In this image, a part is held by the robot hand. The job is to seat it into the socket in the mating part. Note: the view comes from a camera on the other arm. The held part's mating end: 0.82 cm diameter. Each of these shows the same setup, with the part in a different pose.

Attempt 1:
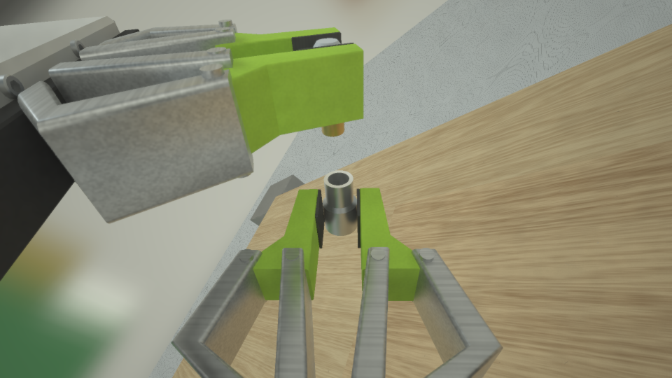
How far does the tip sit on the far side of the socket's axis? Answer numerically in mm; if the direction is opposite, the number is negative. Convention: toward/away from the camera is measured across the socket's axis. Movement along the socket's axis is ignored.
-2.0
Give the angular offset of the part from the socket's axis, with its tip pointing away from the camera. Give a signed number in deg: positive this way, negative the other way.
0
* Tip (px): (333, 131)

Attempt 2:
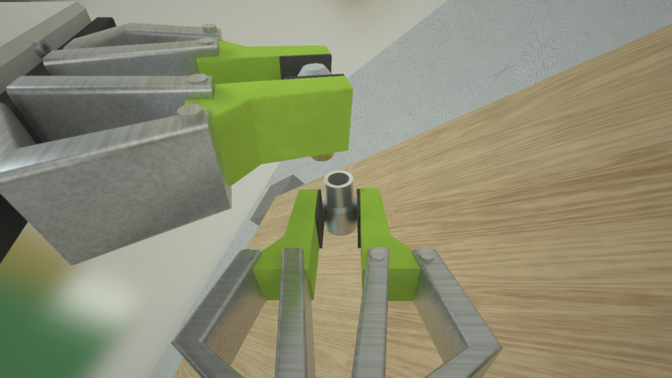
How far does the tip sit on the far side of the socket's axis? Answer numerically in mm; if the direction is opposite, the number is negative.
-9.4
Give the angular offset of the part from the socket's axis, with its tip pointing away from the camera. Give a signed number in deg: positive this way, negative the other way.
0
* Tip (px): (322, 155)

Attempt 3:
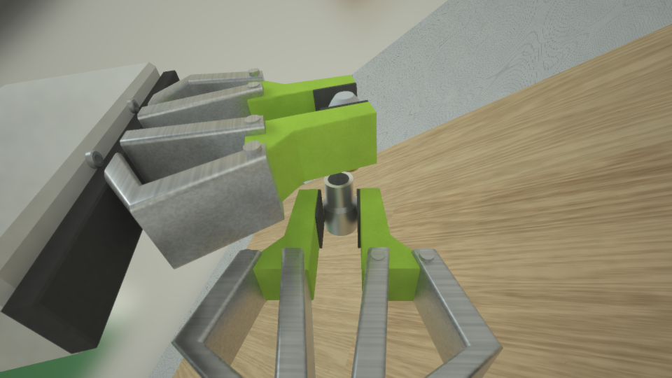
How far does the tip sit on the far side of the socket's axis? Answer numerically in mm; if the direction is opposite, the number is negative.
+1.2
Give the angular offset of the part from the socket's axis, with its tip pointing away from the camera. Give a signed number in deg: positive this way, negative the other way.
+2
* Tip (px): (349, 166)

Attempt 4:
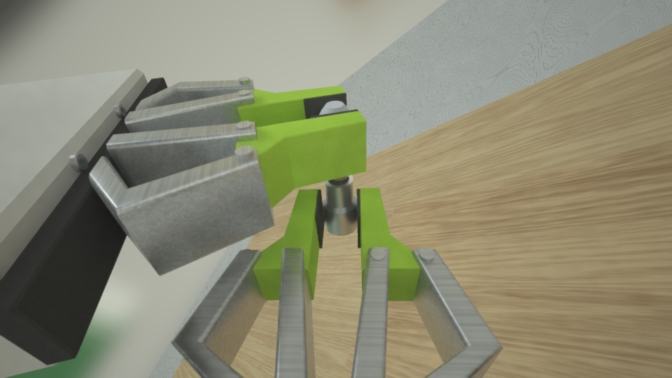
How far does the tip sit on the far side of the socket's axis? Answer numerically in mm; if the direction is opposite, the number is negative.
+0.1
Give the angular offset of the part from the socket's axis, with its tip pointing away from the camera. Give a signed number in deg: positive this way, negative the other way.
0
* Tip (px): (338, 174)

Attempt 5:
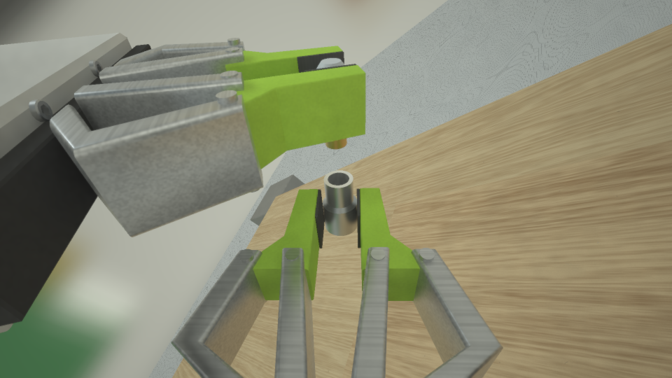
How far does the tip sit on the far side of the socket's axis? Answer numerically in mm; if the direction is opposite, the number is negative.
0.0
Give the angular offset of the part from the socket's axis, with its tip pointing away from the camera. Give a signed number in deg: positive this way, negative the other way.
0
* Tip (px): (336, 144)

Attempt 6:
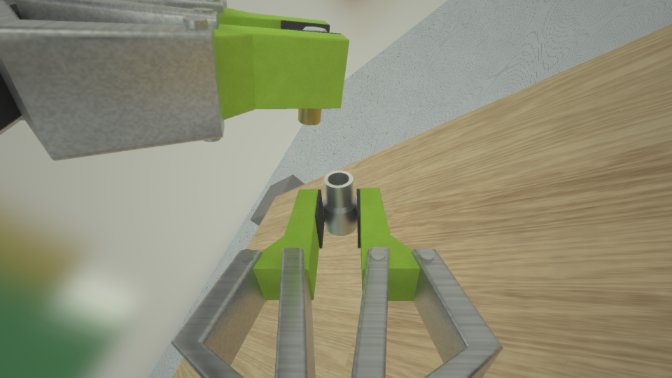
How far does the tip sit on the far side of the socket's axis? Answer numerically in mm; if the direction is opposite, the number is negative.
+1.9
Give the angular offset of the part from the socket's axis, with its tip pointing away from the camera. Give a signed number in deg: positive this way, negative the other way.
-2
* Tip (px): (309, 120)

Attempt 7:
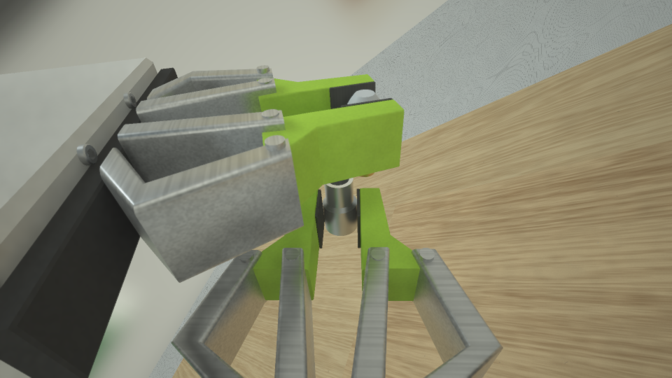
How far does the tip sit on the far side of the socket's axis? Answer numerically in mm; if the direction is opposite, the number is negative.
-6.1
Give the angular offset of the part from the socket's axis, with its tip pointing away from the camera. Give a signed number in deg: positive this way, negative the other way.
0
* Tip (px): (364, 171)

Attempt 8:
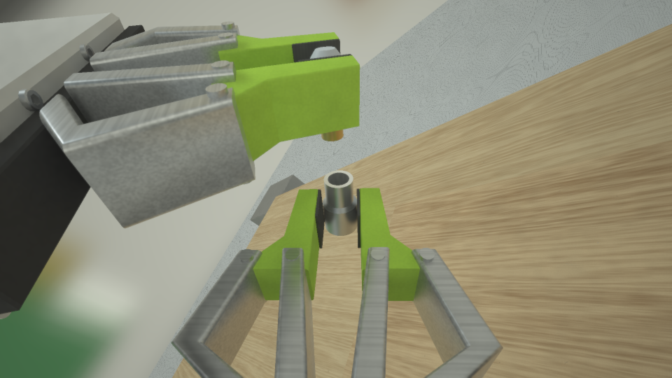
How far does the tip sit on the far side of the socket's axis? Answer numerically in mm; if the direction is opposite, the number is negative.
-0.6
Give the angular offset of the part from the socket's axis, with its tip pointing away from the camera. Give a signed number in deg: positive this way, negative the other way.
-4
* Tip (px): (332, 136)
